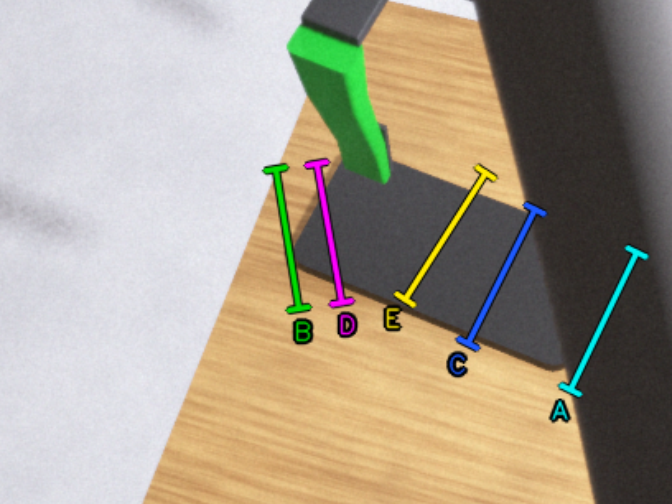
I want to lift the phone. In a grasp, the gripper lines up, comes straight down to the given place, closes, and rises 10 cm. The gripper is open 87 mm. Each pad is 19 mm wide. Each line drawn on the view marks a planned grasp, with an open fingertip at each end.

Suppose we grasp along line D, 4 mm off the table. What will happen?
It slips out as the fingers close.
